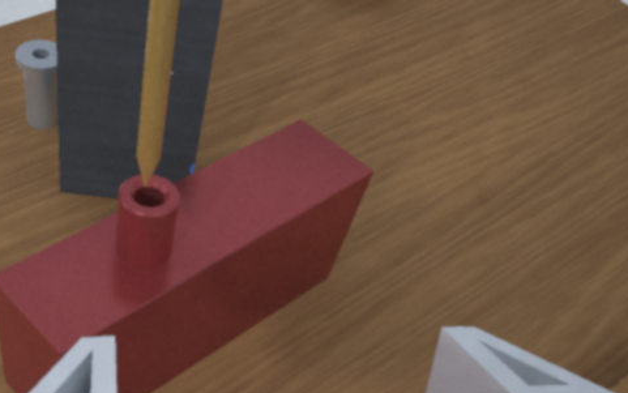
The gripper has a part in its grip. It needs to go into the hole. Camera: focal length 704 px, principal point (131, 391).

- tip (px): (145, 184)
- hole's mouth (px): (149, 193)
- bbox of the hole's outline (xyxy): [133, 183, 165, 204]
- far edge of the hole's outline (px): (150, 183)
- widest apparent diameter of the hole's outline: 31 px
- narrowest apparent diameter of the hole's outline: 21 px
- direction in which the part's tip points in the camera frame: [-0.07, 0.55, 0.83]
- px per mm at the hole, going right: 5.4
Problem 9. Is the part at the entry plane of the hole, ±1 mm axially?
no
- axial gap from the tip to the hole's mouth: 3.8 mm
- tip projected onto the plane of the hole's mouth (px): (143, 201)
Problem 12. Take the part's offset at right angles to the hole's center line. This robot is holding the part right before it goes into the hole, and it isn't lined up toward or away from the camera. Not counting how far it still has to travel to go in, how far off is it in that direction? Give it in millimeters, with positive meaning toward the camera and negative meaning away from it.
+2.2 mm
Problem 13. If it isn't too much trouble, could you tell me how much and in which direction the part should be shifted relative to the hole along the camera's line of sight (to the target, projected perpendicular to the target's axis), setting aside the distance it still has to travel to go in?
2.2 mm away from the camera
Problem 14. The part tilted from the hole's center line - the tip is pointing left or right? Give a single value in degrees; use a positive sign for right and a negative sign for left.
0
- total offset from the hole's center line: 2.3 mm
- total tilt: 0 degrees
